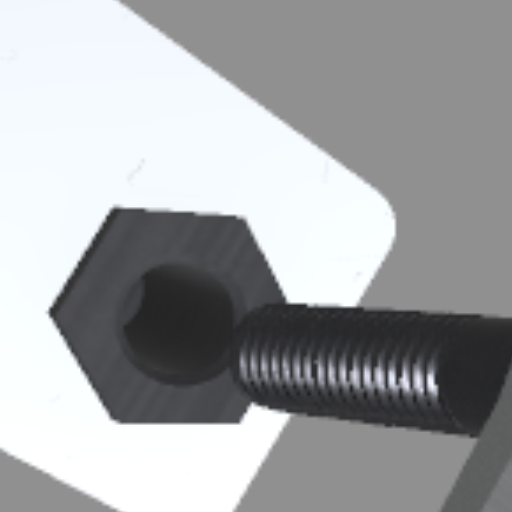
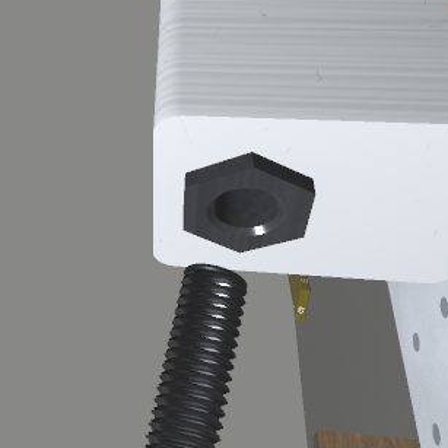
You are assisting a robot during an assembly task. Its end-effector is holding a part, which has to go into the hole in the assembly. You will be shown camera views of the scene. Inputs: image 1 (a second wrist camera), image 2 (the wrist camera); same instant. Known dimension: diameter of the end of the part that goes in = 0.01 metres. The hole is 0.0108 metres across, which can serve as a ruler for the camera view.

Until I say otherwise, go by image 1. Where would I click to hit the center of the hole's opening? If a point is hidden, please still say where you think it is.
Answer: [182, 320]
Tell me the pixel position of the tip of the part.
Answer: [272, 356]
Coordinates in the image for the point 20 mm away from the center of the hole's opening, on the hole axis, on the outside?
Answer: [250, 345]
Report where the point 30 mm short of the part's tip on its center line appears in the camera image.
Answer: [494, 378]
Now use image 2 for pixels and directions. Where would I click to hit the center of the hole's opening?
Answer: [246, 213]
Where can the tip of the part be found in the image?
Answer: [215, 276]
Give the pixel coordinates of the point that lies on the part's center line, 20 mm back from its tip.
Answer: [188, 412]
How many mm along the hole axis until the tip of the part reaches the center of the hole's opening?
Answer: 12 mm
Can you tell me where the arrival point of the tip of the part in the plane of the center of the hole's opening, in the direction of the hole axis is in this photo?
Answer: [213, 214]
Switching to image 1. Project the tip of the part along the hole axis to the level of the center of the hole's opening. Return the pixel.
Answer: [231, 341]
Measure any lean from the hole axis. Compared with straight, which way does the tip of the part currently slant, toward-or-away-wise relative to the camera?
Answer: Toward the camera
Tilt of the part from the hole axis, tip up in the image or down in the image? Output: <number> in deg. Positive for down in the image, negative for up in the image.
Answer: 9
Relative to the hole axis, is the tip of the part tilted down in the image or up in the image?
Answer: down
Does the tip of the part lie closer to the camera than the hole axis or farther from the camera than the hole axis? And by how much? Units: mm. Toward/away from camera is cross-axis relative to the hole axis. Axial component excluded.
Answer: farther, 5 mm
